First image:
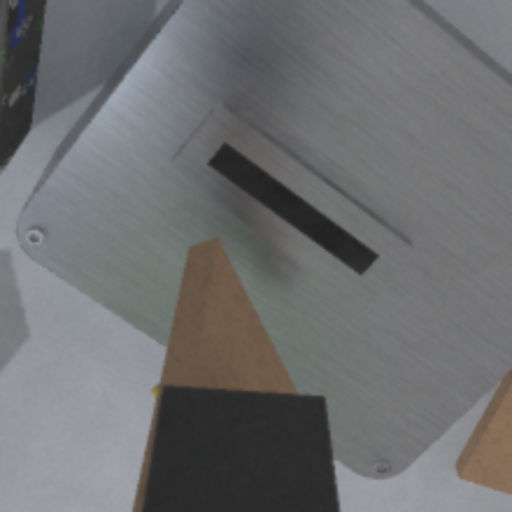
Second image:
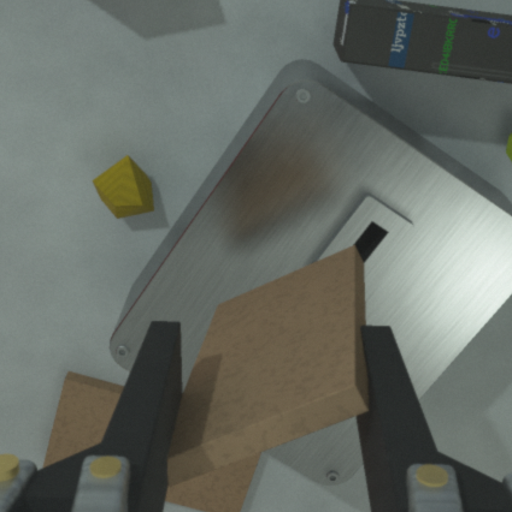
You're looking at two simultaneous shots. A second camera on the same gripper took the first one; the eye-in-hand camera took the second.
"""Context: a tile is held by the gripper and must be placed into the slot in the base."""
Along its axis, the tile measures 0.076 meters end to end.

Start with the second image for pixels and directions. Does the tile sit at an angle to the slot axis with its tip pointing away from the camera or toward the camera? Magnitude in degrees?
away, 3°
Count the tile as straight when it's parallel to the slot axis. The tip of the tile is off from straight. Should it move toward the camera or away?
toward
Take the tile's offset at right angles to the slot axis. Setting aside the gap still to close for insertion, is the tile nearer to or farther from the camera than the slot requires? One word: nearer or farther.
nearer
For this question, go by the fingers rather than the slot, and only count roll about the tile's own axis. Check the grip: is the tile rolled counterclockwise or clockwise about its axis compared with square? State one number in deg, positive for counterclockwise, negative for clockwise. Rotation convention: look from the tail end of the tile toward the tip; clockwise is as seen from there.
28
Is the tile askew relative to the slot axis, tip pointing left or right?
right
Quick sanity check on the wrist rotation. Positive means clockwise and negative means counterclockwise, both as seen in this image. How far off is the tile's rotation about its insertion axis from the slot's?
28°
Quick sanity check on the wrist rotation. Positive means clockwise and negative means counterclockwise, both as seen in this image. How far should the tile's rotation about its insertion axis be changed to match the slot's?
-28°
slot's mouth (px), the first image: (295, 210)
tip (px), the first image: (248, 327)
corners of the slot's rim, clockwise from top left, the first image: (225, 141), (380, 255), (361, 276), (206, 163)
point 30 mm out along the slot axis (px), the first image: (301, 281)
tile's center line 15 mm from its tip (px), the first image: (243, 379)
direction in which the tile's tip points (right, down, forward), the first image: [0.05, -0.45, 0.89]
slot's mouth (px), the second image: (338, 280)
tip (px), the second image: (289, 284)
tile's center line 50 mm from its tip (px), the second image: (272, 371)
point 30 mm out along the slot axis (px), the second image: (346, 326)
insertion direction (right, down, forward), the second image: [0.04, -0.35, 0.94]
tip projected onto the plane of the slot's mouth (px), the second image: (288, 253)
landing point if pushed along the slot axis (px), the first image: (249, 271)
